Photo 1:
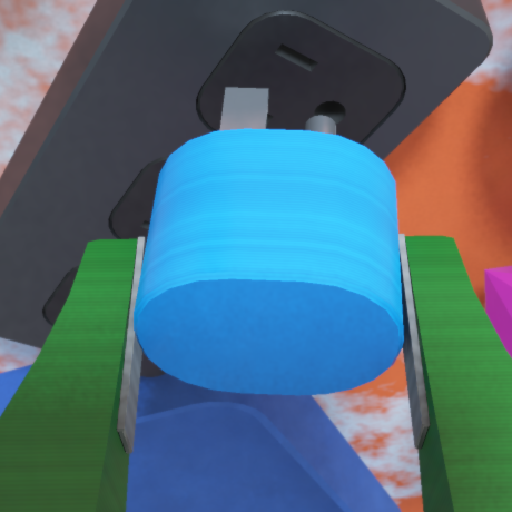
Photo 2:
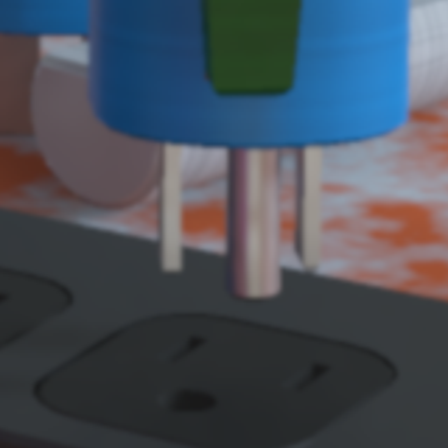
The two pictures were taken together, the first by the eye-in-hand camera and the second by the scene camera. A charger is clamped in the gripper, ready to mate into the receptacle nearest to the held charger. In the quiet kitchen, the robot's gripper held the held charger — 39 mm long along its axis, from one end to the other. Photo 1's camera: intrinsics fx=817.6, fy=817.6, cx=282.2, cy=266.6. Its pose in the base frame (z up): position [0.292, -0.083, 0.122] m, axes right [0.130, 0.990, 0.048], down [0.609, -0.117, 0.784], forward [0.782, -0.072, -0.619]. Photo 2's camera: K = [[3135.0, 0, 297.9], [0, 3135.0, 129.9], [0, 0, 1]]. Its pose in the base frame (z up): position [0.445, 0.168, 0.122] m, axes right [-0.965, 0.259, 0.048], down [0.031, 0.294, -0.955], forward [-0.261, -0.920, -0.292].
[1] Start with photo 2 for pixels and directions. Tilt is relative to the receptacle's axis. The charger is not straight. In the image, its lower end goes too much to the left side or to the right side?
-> right
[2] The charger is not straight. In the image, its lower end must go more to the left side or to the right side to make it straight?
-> left
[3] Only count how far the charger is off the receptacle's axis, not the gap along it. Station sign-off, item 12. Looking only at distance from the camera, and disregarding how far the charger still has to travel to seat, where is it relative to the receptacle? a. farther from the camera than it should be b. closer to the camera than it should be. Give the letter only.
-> a
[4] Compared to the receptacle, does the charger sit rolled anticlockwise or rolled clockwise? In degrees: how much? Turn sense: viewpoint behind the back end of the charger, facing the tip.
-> 33° anticlockwise
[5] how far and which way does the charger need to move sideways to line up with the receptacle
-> 2 mm left
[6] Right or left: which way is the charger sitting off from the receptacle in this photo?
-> right
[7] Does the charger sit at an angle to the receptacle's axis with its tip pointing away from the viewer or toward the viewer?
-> Toward
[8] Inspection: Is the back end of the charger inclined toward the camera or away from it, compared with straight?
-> The back end is inclined 5° away from the camera.
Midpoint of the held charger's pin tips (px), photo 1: x=282, y=123
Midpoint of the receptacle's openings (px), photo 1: x=300, y=98
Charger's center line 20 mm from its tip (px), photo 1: x=275, y=223
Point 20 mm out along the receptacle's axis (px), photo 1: x=308, y=188
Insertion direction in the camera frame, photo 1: [-0.05, -0.78, 0.62]
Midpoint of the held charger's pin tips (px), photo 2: x=244, y=278
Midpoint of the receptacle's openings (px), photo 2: x=217, y=380
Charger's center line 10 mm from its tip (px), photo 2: x=245, y=170
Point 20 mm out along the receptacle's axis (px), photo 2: x=227, y=167
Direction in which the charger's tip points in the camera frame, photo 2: [-0.01, 0.98, 0.21]
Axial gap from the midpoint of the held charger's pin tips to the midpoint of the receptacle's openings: 8 mm
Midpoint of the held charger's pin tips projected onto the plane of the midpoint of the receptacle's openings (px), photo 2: x=240, y=366
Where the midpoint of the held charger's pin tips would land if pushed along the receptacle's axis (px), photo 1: x=279, y=87
